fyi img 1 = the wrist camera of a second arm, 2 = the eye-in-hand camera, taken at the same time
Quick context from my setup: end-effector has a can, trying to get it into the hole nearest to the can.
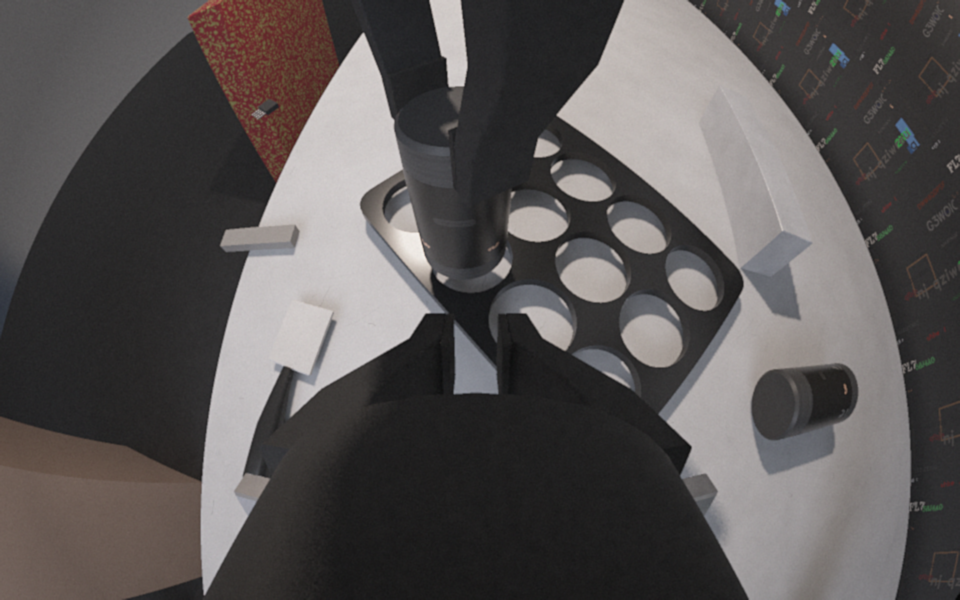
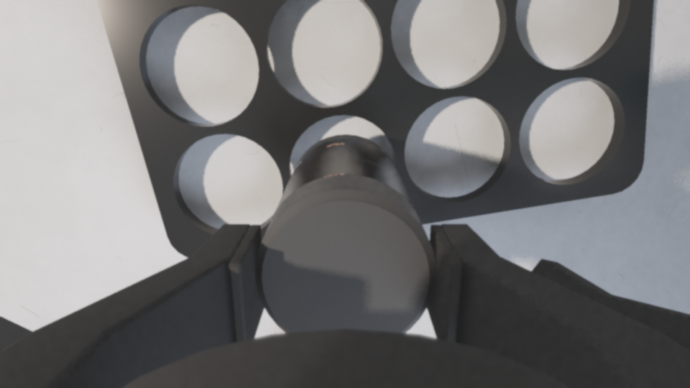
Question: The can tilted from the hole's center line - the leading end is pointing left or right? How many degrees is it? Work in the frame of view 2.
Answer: Right, 3°
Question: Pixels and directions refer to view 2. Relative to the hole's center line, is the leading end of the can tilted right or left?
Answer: Right
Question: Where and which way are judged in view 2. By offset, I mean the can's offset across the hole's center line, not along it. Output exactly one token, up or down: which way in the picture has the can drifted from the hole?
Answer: down
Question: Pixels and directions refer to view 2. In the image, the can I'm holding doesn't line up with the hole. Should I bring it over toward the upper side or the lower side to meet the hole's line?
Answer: upper
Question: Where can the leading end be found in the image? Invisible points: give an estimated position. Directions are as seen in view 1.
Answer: (464, 245)
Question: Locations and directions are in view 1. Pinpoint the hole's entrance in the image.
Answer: (470, 254)
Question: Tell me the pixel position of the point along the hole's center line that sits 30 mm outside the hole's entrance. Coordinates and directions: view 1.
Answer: (470, 223)
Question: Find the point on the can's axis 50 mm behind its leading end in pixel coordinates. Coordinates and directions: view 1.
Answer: (459, 177)
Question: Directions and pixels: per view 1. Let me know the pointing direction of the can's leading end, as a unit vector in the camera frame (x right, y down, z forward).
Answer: [0.02, 0.45, 0.89]
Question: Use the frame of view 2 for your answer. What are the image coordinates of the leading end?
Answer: (345, 186)
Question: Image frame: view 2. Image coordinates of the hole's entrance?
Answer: (343, 169)
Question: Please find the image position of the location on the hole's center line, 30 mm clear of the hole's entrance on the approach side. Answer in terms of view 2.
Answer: (347, 188)
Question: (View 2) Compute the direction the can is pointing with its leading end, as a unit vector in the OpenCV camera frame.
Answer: [0.00, -0.30, 0.95]
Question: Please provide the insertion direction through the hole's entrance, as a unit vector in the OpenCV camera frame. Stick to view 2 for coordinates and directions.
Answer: [-0.05, -0.31, 0.95]
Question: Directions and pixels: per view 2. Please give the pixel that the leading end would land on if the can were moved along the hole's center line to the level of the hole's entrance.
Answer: (343, 178)
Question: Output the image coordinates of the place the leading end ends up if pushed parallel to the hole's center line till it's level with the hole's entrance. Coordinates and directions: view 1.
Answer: (465, 258)
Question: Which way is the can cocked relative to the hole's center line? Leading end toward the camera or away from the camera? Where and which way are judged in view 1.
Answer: Toward
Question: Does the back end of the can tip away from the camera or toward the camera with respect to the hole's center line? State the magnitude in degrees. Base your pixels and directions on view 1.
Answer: Away, 3°
